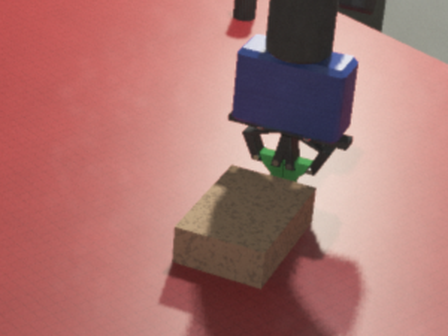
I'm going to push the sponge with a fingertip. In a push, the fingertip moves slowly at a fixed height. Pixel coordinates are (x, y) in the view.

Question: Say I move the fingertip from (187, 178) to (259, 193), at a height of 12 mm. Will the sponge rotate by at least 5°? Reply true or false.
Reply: true
